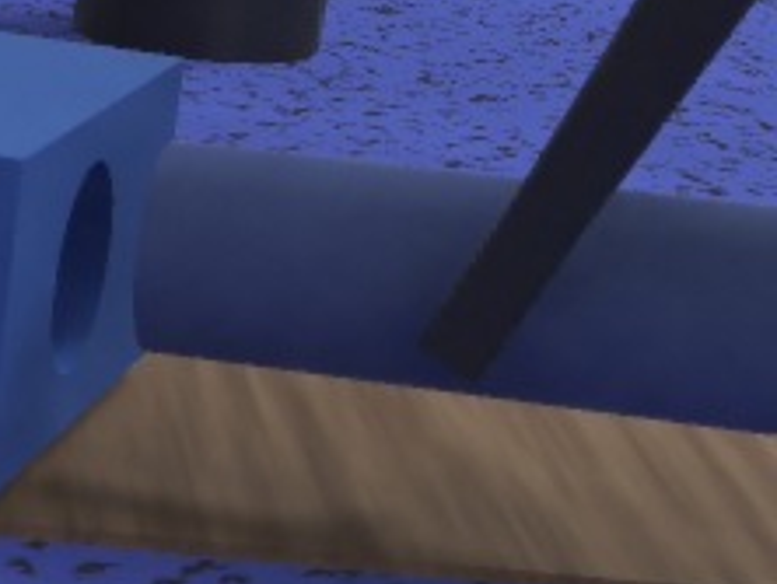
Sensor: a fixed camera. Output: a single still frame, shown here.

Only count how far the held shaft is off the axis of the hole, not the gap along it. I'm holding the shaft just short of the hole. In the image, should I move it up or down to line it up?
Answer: down
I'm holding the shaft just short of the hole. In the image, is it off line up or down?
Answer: up
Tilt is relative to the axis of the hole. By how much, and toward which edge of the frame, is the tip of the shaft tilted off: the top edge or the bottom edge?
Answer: 2° toward the bottom edge
